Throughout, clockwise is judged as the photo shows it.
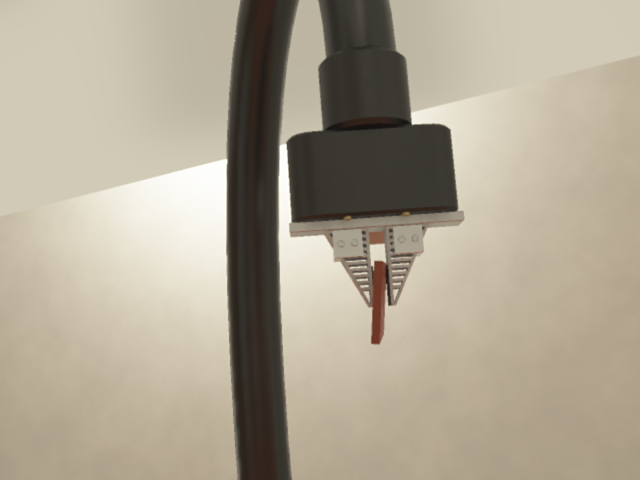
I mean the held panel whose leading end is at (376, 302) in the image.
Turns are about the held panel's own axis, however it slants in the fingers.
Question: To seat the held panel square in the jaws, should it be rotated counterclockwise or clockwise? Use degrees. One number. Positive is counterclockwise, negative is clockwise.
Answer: 7

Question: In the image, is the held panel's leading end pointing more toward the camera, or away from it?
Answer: toward

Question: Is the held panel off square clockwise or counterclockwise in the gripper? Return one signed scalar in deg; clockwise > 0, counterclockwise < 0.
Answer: 7
